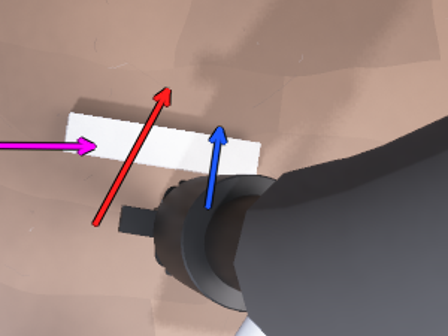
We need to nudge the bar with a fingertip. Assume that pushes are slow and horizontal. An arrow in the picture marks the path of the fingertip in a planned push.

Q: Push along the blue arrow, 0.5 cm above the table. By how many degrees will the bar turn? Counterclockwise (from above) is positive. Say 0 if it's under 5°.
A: 30
